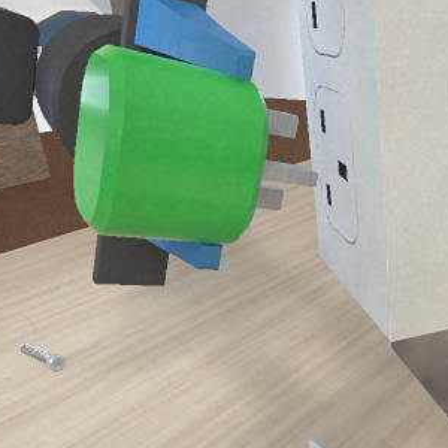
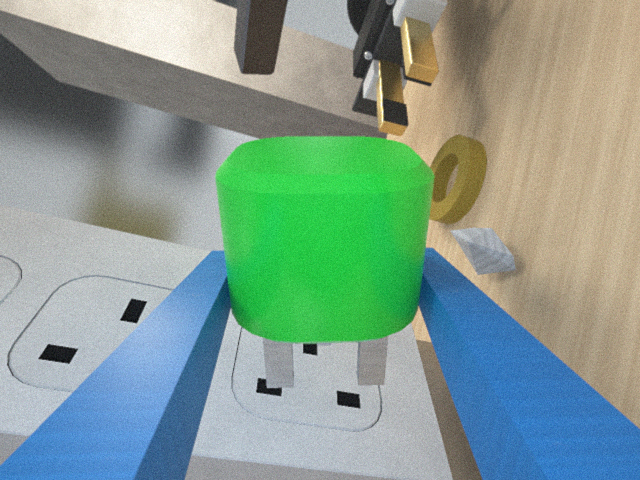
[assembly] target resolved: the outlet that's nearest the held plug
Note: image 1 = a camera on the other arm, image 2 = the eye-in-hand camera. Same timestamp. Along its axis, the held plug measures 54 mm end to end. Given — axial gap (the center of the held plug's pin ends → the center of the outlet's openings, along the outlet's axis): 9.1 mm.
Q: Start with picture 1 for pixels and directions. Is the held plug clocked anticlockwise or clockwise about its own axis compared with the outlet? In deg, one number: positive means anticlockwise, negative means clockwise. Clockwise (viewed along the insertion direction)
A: -1
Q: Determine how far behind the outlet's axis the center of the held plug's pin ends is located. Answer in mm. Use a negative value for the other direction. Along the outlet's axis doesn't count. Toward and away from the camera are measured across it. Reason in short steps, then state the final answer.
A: Picture 1: tip at (300, 170), outlet at (334, 165)
Picture 2: tip at (324, 355), outlet at (310, 363)
Let g be the gap along the axis, d the offset away from picture 1's camera, and s the offset downward in picture 1
s ≈ 0.5 mm
In picture 1 it looks 9.8 mm out along the axis: 0.97 g + 0.26 d = 9.8
In picture 2 it looks 3.6 mm out along the axis: 0.64 g - 0.64 d + 0.42 s = 3.6
Solving: g = 9.1 mm, d = 3.8 mm
So: 3.8
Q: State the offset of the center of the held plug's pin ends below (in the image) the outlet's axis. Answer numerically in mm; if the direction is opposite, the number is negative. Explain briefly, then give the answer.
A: Tip at (300, 170), outlet at (334, 165)
Gap along the axis ≈ 9.1 mm
Pushed straight in, it lands at (331, 167)
Its miss has a component of 1.8 px toward the bottom of the picture
Scale that way ≈ 3.53 px/mm
Offset = 1.8 / 3.53 = 0.5 mm
So: 0.5
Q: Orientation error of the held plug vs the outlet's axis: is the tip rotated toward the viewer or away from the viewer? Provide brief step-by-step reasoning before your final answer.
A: If it were straight, the held plug would be seen about 78° from end-on
It's seen about 64° from end-on
Its tail end leans 78 - 64 = 14° toward the viewer, so its tip points away from the viewer
So: Away
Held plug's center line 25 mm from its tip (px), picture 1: (214, 157)
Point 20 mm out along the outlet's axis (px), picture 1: (264, 173)
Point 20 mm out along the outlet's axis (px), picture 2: (331, 317)
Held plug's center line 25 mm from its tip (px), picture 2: (324, 274)
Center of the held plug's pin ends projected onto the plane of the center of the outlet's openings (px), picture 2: (314, 375)
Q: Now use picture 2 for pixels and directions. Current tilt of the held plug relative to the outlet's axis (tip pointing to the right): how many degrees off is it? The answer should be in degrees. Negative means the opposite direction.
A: 20
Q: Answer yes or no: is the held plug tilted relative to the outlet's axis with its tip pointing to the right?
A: Yes
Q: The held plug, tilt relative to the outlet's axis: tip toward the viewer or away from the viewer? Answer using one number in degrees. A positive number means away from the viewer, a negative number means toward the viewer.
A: -4
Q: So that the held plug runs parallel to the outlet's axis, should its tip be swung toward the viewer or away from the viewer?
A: Away
